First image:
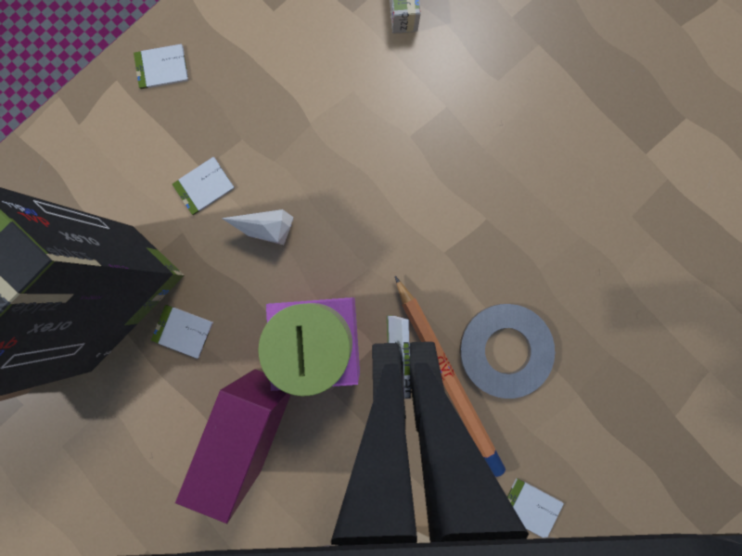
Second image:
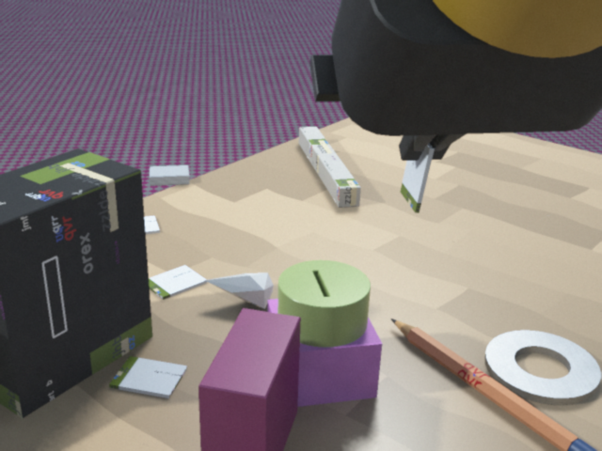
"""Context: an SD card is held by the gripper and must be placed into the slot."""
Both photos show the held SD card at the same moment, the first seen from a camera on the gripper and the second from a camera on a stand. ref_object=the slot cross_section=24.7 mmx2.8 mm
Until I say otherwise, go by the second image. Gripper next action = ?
Tilt the SD card's tail end 6.5 degrees to the left, pivoting on its leading end. Roll it 2.2 degrees anticlockwise, as seen from its tail end. Shift the SD card 39.1 mm to the left and 17.6 mm toward the viewer. Then slide it straight in.
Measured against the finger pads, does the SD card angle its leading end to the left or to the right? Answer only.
left
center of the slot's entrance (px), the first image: (300, 351)
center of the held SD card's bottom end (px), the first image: (389, 346)
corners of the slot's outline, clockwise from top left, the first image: (296, 326), (301, 325), (304, 376), (299, 376)
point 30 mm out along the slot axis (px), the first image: (286, 361)
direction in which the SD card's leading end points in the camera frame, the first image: [-0.12, 0.06, 0.99]
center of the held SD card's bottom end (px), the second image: (409, 202)
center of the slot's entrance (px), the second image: (321, 283)
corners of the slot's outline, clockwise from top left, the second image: (312, 270), (318, 270), (330, 296), (324, 296)
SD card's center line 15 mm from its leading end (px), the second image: (415, 173)
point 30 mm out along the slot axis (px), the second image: (323, 227)
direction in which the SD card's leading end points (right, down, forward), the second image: [-0.15, 0.90, 0.42]
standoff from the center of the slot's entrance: 38.2 mm
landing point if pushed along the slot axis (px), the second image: (401, 271)
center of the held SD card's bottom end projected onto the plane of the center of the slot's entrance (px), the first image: (386, 335)
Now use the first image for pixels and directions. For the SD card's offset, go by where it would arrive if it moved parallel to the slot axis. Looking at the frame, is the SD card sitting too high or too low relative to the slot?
Too high
